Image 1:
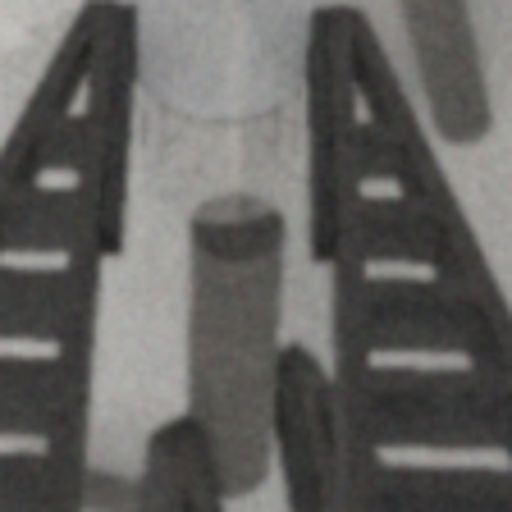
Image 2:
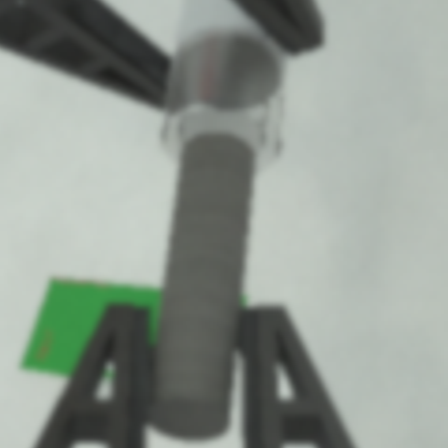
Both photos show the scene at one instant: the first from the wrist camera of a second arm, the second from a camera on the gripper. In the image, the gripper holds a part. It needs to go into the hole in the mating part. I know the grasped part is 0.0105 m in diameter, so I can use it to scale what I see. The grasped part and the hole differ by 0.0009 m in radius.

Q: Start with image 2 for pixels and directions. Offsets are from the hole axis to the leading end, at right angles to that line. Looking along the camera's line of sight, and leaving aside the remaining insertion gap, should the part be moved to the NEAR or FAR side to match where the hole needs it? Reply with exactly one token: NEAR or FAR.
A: FAR
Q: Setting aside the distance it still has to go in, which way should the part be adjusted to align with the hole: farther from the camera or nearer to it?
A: Farther
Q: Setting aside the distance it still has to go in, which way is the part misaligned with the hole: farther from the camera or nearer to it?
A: Nearer
